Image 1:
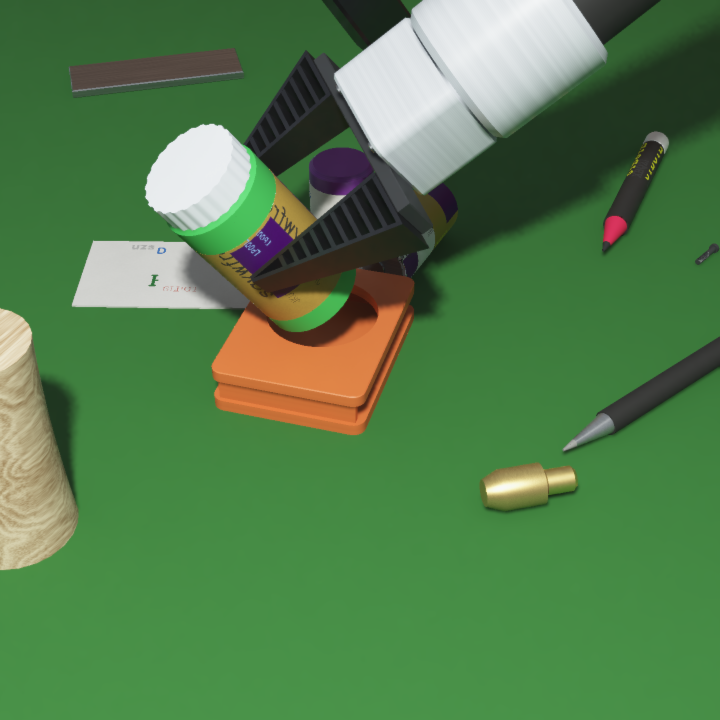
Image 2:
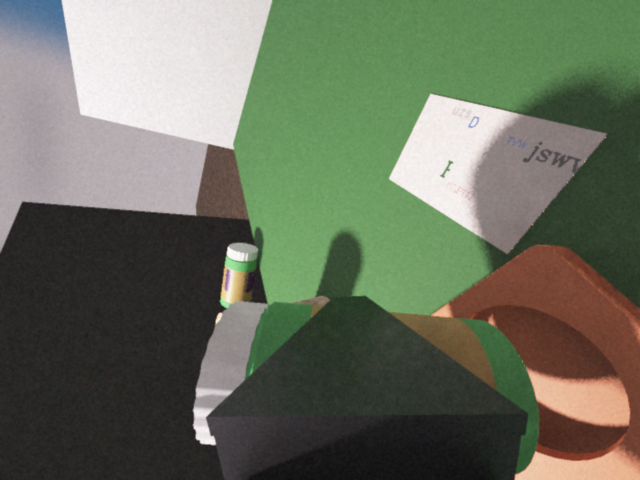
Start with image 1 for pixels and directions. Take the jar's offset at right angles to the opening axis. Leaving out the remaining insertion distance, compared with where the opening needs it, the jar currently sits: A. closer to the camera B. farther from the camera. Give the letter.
A
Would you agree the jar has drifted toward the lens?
Yes
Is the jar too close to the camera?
Yes.
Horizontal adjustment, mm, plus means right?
3.1 mm
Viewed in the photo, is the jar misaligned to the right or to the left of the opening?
Left
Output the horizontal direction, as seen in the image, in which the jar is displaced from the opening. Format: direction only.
left
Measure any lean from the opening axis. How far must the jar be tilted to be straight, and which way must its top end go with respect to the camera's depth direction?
15 degrees, top end away from the camera
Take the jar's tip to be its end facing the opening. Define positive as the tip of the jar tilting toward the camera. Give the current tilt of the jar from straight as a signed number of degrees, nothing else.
-15
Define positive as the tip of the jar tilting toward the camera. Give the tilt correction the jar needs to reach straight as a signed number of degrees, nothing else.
15
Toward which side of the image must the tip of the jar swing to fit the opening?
Left
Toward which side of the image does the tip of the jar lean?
Right
